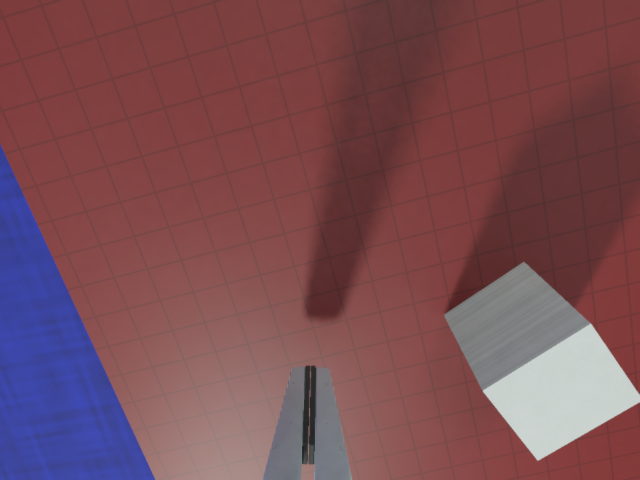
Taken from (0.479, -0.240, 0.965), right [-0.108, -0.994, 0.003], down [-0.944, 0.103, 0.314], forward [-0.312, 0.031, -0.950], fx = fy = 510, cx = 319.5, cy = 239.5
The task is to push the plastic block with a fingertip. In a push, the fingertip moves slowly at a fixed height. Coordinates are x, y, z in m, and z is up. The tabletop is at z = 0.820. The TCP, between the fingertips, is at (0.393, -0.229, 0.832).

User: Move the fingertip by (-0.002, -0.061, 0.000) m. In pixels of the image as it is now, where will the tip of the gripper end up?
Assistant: (513, 359)

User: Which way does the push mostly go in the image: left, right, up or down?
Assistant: right

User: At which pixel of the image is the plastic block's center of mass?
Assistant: (530, 352)

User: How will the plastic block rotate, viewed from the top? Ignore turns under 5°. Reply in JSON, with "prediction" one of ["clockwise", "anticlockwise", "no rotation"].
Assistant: {"prediction": "anticlockwise"}
